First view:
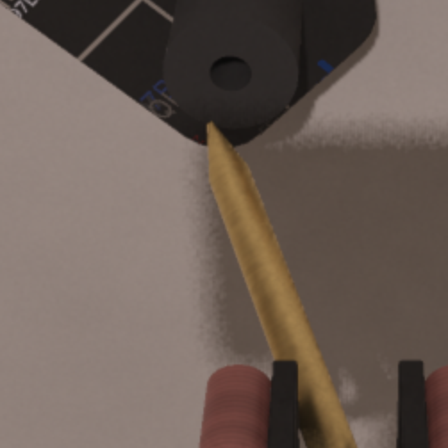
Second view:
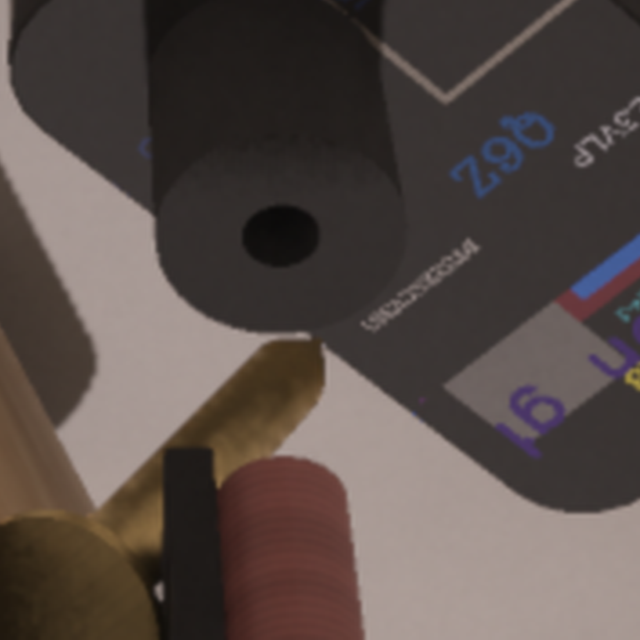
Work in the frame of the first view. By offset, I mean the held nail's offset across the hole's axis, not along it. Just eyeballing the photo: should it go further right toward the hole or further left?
It should go further right.
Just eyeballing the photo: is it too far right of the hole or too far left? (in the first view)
It's too far left.
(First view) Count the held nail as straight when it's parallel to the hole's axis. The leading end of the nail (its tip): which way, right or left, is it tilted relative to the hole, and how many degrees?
Left, 24.6°
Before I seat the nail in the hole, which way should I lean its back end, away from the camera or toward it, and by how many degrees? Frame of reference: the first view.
Toward the camera, by 19.7 degrees.
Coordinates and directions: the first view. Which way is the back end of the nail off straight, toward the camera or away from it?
Away from the camera, by 19.7°.
